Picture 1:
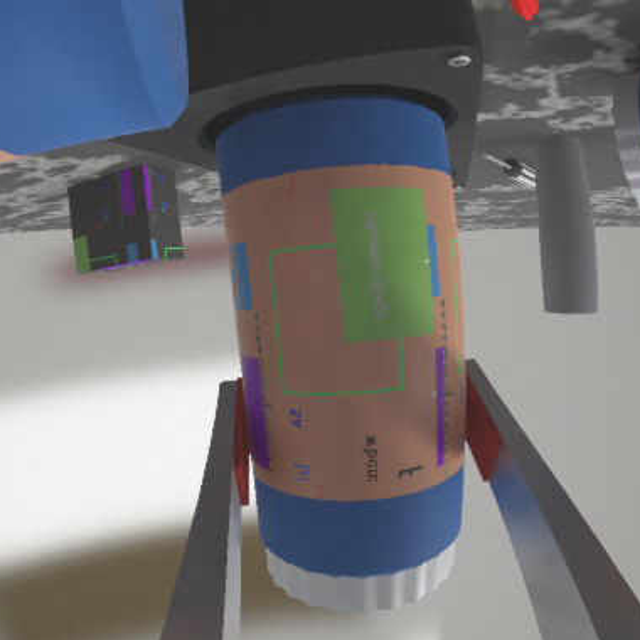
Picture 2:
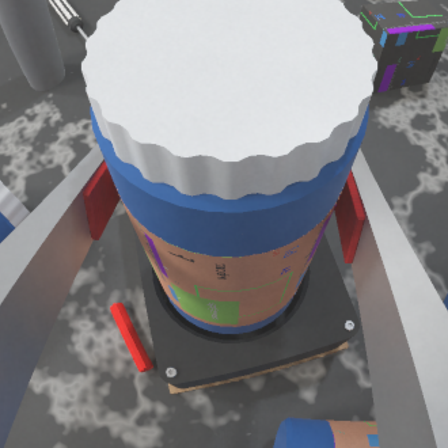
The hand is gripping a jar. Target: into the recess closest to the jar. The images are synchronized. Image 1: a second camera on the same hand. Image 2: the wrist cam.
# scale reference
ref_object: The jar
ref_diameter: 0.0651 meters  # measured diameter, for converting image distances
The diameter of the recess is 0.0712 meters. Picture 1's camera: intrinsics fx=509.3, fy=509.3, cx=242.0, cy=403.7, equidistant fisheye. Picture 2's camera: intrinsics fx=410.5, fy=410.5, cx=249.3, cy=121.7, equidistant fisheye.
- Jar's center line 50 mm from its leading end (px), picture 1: [347, 299]
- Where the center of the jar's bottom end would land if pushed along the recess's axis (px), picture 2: [230, 268]
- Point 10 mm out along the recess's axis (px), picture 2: [230, 258]
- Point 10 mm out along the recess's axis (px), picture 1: [332, 162]
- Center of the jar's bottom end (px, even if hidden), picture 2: [230, 268]
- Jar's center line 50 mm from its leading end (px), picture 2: [230, 221]
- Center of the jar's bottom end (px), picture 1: [328, 129]
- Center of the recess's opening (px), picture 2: [231, 266]
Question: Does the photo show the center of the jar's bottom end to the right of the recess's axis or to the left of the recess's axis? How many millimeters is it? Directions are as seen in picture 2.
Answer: Left, 0.2 mm
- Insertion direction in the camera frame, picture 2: [-0.04, 0.65, 0.76]
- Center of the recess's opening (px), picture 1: [328, 130]
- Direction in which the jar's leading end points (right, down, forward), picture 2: [-0.04, 0.65, 0.76]
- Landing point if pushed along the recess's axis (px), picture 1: [328, 129]
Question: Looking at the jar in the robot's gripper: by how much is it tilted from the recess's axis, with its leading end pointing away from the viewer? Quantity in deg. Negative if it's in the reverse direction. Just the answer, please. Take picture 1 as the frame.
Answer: 0.1
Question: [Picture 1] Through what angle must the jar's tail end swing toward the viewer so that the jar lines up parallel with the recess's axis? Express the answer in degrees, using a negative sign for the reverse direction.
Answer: -0.1
